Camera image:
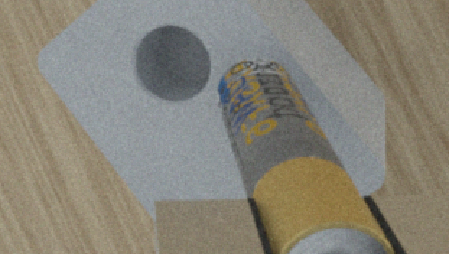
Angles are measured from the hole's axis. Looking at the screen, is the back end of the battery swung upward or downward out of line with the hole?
downward

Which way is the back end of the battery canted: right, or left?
It's canted right.

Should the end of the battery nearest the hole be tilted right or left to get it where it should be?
right

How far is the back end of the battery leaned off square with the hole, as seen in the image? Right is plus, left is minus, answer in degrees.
20°

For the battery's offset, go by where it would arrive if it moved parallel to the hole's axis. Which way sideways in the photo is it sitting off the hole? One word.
right

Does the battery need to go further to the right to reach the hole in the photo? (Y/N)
N

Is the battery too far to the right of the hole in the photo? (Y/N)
Y

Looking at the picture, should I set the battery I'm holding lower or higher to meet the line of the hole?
higher

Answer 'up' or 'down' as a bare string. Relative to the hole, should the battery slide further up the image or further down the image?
up

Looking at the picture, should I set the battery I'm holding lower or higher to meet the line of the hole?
higher
